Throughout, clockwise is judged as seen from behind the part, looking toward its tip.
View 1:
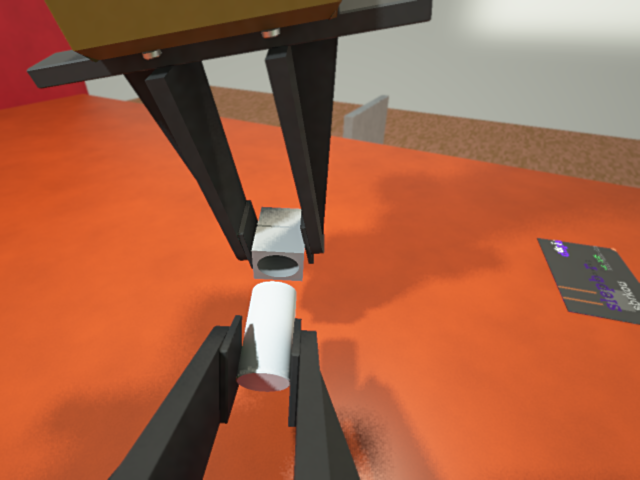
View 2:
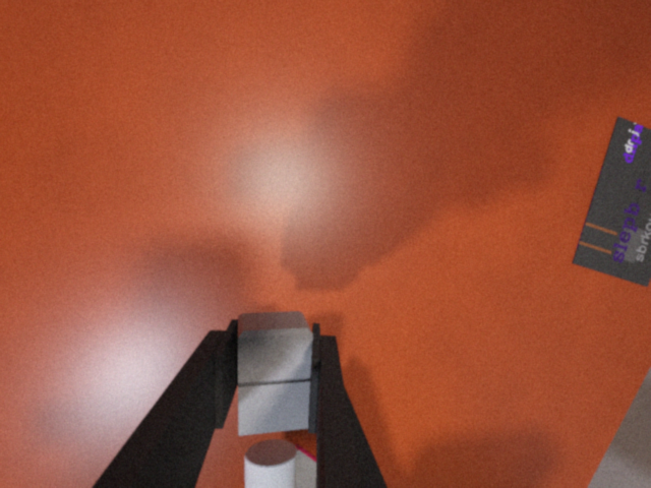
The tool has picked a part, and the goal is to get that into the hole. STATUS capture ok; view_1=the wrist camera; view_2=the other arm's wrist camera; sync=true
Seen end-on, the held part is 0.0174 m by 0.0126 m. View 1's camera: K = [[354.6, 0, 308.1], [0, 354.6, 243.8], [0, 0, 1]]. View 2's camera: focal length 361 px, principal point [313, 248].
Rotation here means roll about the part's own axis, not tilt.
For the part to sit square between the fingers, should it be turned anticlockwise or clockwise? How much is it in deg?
0°
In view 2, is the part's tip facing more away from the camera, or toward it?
toward
